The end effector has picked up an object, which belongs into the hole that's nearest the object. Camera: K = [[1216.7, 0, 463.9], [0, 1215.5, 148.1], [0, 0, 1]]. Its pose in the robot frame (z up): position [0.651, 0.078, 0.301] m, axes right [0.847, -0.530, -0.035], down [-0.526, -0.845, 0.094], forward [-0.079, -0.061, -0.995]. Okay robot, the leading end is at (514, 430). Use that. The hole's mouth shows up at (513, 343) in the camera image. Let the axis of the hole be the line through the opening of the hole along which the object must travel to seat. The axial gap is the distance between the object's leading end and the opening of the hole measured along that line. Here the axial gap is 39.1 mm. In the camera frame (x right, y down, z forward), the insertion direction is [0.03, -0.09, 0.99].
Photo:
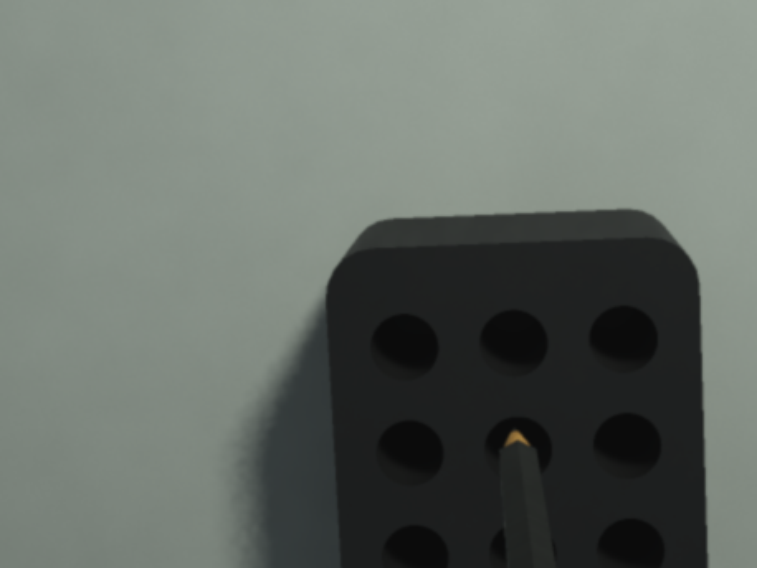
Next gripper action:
Move the object 6.3 mm toward the camera. Then push it straight in.

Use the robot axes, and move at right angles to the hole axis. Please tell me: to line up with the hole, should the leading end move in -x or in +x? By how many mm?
3.4 mm +x

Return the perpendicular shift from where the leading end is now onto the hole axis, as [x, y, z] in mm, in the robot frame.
[3.4, 5.3, 0.0]
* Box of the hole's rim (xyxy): [479, 309, 547, 376]
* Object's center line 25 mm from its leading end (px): (520, 481)
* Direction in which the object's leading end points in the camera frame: [0.00, -0.10, 0.99]
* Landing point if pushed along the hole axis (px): (513, 371)
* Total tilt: 2°
